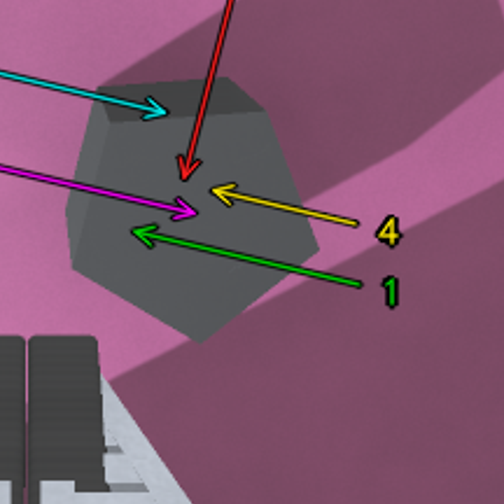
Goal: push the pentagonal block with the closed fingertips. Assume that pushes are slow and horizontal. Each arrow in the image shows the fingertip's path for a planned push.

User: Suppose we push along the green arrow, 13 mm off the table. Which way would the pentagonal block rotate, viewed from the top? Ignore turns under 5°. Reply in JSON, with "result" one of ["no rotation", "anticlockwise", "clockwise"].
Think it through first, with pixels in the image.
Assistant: The push goes from (359, 284) to (135, 231).
In the image, it goes mostly left.
The center of mass is at (179, 192). Projected to the push's height, it's at (176, 187).
The push's line passes below the center of mass.
Pushing left, below the center of mass, turns it clockwise.
Answer: {"result": "clockwise"}
